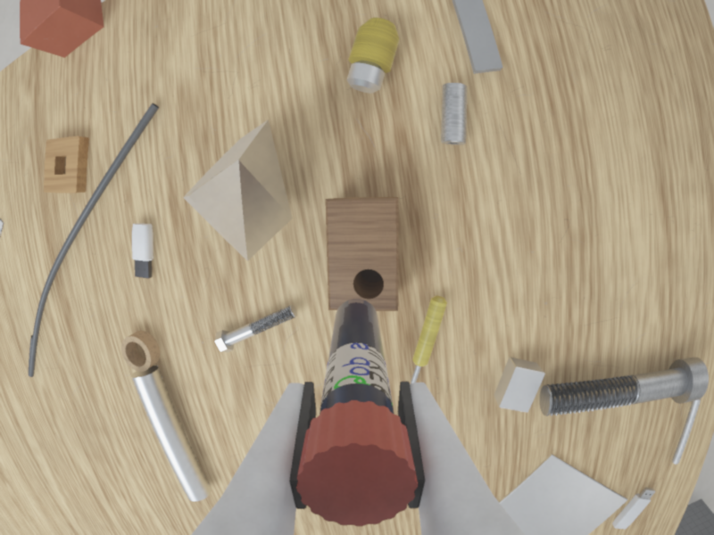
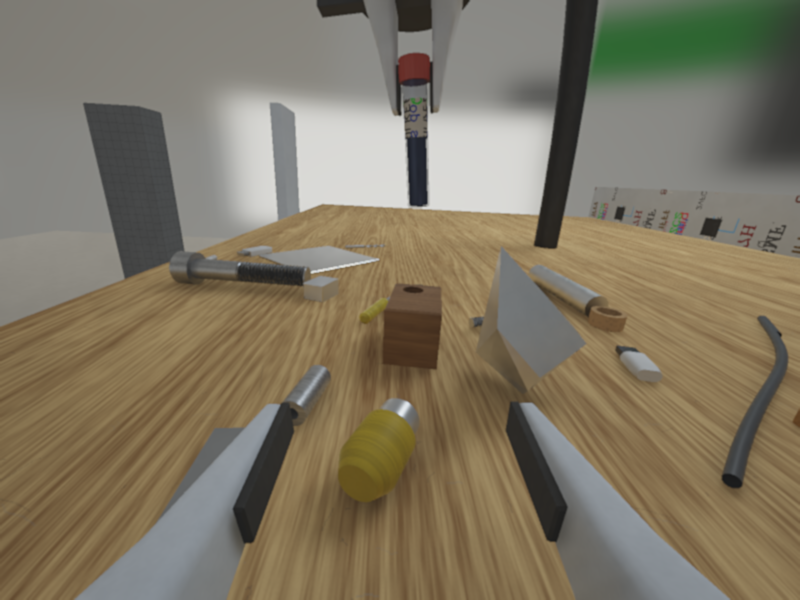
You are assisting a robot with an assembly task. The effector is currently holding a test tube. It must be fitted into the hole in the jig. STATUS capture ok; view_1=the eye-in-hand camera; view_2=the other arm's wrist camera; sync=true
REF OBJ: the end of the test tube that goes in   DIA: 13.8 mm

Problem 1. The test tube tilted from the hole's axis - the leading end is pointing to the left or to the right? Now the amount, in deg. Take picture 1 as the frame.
left, 6 degrees
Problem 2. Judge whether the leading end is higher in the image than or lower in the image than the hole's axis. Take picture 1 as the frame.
higher
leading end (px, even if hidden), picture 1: (356, 318)
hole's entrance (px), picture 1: (368, 284)
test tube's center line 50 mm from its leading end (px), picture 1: (356, 394)
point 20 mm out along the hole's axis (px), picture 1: (364, 295)
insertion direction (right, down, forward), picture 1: [0.10, -0.19, 0.98]
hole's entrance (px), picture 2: (413, 289)
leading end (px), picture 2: (418, 206)
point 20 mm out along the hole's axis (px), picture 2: (415, 261)
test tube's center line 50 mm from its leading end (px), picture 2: (415, 116)
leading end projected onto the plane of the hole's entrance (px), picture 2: (412, 290)
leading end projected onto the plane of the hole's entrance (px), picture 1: (368, 280)
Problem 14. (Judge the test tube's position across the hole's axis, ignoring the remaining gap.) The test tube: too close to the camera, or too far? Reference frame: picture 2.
Too close
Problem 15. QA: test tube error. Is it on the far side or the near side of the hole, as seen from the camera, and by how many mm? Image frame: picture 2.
Near side, 1.6 mm
